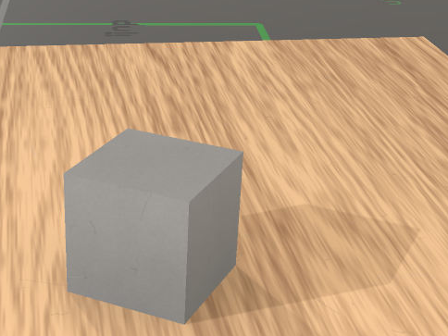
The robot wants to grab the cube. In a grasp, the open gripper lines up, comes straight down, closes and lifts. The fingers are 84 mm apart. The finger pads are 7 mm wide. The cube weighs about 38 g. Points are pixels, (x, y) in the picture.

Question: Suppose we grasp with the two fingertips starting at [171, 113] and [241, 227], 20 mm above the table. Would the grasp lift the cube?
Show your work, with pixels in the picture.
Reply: Way in: clear.
The fingers overlap it by 15 mm from their tips.
They only catch its edge, so the first finger pushes it aside.
Answer: No.
